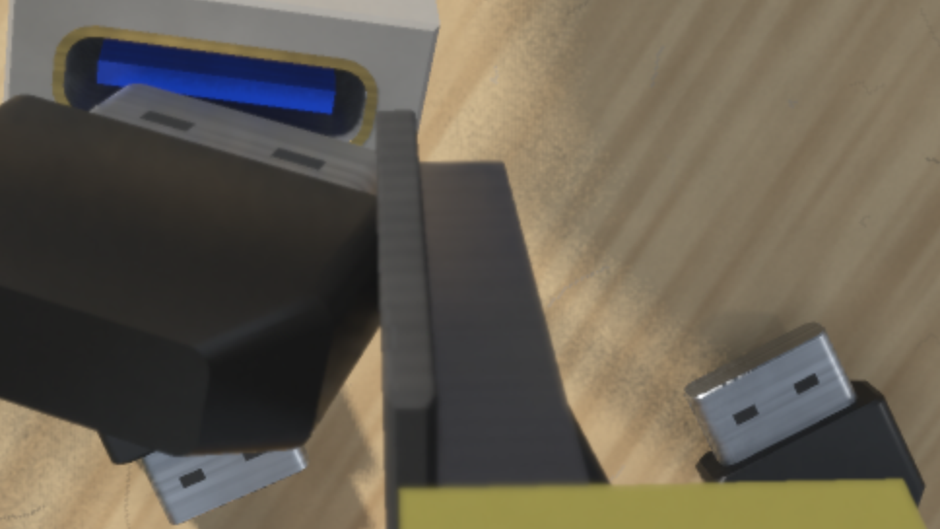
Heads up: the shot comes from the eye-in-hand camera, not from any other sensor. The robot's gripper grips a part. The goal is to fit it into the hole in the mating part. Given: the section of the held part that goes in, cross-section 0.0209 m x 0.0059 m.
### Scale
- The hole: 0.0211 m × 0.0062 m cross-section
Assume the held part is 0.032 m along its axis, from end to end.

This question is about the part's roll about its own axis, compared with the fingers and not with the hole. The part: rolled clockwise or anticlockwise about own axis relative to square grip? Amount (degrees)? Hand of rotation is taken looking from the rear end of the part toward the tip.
Clockwise, 13°
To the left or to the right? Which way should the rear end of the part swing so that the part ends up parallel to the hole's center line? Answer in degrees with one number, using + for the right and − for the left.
+18
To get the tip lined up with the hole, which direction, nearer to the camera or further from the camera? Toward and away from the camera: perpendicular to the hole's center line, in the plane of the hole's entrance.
Nearer
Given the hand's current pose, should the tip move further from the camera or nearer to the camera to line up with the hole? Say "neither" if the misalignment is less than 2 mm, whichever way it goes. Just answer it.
Nearer
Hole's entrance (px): (215, 92)
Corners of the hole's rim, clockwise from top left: (67, 32), (371, 72), (357, 149), (61, 111)
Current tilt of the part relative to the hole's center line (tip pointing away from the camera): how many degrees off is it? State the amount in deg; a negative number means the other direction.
+7
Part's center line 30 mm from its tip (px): (62, 336)
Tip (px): (252, 155)
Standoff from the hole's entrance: 3.8 mm
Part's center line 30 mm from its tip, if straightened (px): (236, 426)
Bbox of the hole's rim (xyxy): [61, 32, 371, 149]
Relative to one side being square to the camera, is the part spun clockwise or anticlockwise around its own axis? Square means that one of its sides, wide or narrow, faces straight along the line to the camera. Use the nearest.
Anticlockwise
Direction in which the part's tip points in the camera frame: [0.28, -0.33, 0.90]
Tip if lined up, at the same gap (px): (213, 116)
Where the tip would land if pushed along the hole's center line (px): (254, 129)
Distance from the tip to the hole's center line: 4.0 mm
